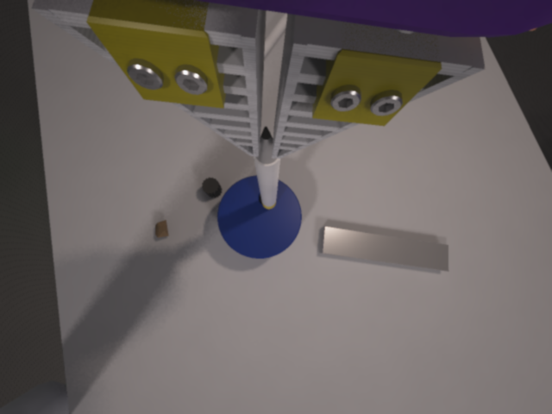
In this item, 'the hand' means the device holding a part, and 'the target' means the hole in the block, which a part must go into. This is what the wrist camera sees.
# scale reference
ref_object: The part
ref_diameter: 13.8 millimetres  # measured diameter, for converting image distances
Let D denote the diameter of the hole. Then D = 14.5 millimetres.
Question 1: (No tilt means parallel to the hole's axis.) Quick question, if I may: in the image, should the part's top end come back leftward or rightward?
It should come back 3.4° rightward.

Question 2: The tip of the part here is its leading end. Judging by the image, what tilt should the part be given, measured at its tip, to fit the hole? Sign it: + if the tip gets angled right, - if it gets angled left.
-3.4°

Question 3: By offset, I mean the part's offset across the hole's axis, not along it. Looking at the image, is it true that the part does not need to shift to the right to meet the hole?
Yes

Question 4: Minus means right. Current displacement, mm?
-3.6 mm

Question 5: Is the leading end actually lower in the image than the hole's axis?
Yes

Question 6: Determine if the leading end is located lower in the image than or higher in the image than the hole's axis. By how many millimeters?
Lower, 5.2 mm
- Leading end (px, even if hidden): (269, 202)
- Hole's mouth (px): (265, 197)
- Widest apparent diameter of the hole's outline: 14 px
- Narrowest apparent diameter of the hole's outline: 14 px
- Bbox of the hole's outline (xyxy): [258, 190, 272, 204]
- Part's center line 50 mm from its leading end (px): (268, 189)
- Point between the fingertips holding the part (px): (266, 140)

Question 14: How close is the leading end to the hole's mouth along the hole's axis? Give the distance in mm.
Can't tell exactly when looking along the axis: probably 0 to 21 mm. A look from the side would help.
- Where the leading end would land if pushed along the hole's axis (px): (269, 202)
